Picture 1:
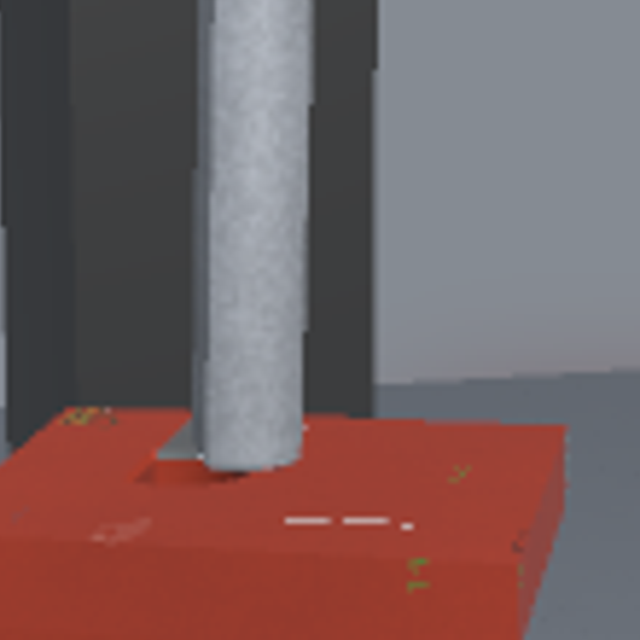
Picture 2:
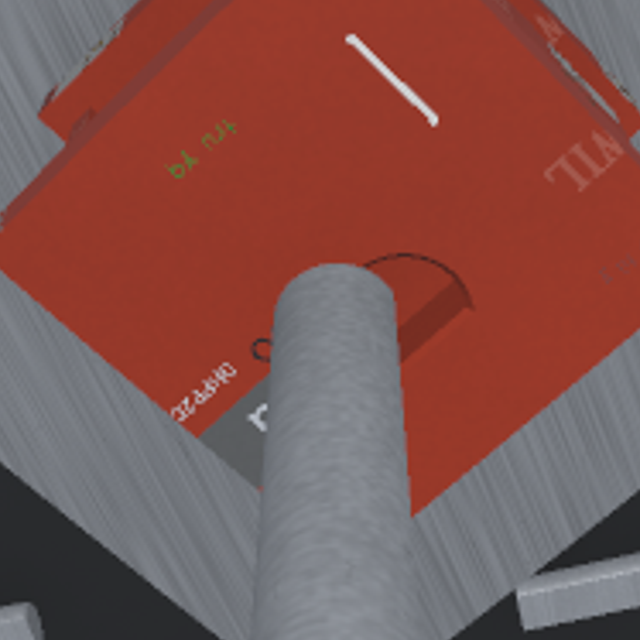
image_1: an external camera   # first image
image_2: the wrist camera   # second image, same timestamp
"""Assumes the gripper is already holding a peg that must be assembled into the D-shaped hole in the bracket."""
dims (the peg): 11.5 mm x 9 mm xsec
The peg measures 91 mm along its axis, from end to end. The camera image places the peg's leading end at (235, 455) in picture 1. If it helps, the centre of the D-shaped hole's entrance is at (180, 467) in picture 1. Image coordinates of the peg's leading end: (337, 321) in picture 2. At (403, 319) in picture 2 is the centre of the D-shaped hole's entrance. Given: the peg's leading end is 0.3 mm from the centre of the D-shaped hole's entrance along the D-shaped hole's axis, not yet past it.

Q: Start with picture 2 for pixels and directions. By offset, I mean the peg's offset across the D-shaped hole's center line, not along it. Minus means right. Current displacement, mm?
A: 5.9 mm

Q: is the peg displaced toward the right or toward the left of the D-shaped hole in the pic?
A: toward the left

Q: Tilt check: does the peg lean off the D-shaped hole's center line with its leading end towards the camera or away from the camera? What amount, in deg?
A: away, 1 degree

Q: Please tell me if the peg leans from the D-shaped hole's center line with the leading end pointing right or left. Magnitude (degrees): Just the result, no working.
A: right, 1 degree

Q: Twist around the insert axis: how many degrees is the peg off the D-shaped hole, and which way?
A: 20°, counterclockwise
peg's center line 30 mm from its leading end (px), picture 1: (242, 120)
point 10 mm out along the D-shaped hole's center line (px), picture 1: (178, 357)
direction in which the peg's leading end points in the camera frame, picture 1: [0.01, 0.97, 0.23]
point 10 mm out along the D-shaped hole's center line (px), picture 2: (409, 370)
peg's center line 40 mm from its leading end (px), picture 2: (339, 562)
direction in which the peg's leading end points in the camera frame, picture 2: [0.00, -0.46, 0.89]
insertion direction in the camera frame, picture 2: [-0.02, -0.47, 0.88]
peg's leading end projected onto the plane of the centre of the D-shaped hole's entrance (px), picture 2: (337, 320)
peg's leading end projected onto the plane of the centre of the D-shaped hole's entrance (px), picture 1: (235, 458)

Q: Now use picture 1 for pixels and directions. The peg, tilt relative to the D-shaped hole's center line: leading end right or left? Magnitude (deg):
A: left, 1 degree

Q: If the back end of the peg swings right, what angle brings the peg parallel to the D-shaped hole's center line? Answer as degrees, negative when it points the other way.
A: -1
